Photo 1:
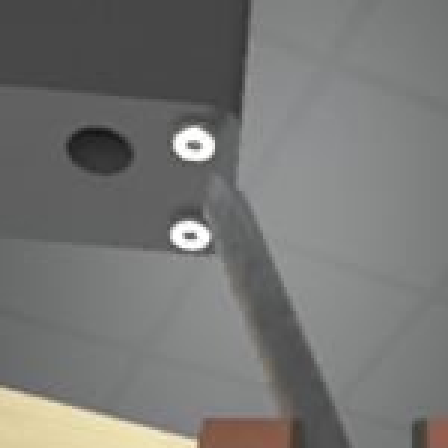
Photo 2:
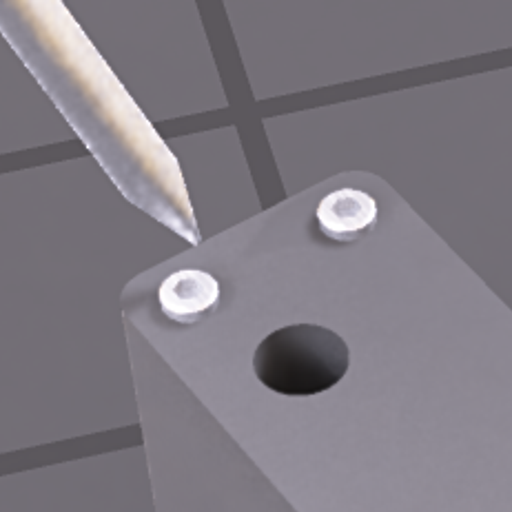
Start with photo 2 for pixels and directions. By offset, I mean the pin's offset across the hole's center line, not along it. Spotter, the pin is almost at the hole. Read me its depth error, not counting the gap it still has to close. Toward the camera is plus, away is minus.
-12.2 mm
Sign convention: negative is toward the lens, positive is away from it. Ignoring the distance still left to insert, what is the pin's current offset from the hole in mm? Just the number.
12.2
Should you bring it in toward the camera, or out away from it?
In toward the camera
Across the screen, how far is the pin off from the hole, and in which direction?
7.8 mm to the left
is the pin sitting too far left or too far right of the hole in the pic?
too far left
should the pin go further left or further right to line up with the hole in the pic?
further right
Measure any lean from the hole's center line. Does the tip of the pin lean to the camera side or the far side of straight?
It leans to the camera side, by 4°.
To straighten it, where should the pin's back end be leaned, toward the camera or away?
It should be leaned toward the camera.
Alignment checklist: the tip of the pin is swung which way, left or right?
right
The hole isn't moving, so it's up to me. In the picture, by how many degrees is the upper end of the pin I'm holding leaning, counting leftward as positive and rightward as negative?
23°
